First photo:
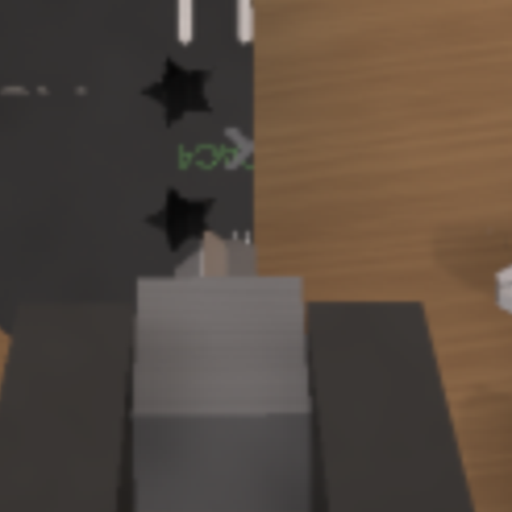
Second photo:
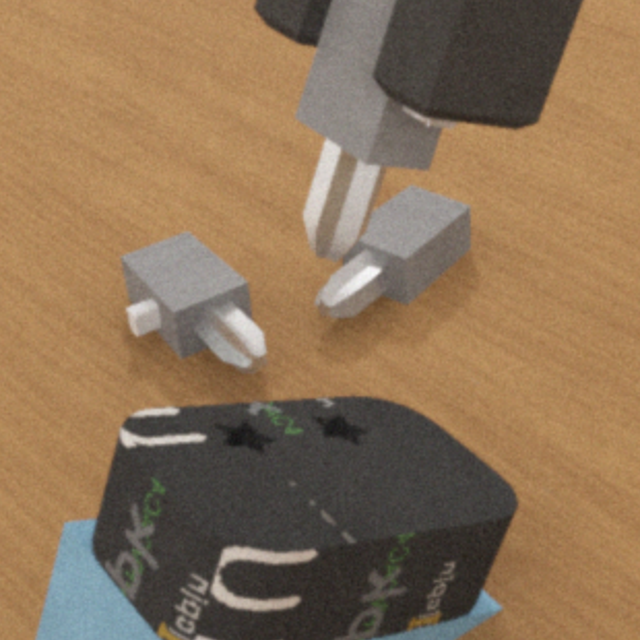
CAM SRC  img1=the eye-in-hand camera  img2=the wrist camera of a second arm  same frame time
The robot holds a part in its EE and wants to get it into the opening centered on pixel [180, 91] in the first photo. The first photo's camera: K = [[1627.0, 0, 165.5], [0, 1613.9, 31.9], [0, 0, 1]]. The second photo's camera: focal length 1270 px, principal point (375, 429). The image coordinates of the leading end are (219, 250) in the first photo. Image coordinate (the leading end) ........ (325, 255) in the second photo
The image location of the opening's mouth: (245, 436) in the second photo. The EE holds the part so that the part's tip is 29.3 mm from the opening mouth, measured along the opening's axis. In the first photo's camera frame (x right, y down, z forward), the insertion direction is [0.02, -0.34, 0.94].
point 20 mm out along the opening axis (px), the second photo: (280, 324)
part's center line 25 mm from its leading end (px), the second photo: (375, 100)
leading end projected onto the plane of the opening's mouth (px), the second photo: (274, 416)
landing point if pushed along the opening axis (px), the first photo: (217, 152)
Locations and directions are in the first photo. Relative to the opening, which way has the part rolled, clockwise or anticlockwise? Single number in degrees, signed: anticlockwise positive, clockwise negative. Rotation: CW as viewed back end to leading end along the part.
0
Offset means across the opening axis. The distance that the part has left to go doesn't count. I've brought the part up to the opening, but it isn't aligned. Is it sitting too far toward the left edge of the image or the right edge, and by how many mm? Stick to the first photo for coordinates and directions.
The right edge, 5.3 mm
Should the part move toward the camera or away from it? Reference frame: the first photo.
toward
